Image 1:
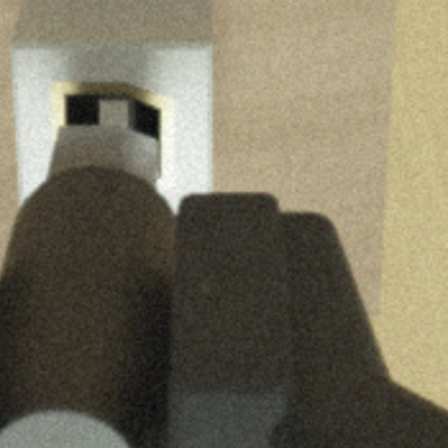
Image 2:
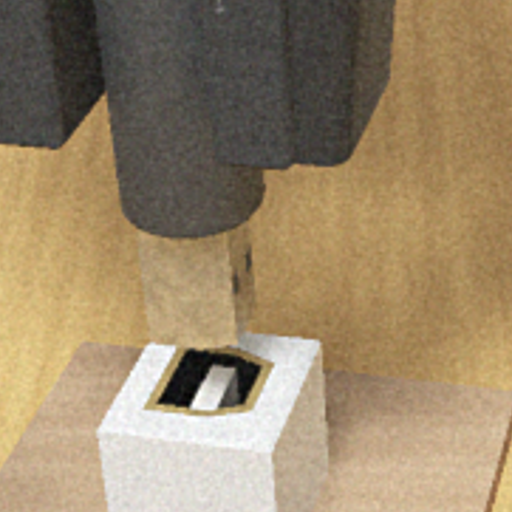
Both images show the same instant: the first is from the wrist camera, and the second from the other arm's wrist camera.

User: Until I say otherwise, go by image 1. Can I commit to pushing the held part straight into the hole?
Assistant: Yes. It's lined up and straight, so guide it straight in.
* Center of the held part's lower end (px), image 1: (109, 174)
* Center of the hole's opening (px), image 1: (113, 143)
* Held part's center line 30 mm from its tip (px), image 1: (78, 371)
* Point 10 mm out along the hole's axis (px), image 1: (107, 195)
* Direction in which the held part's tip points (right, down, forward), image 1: [0.01, -0.49, 0.87]
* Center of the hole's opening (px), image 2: (212, 381)
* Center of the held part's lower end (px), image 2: (206, 323)
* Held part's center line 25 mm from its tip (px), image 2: (178, 61)
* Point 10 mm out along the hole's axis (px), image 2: (203, 285)
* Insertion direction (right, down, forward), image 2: [0.03, 0.87, 0.50]
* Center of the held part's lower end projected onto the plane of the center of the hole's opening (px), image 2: (212, 381)
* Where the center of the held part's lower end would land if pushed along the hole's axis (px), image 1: (113, 143)
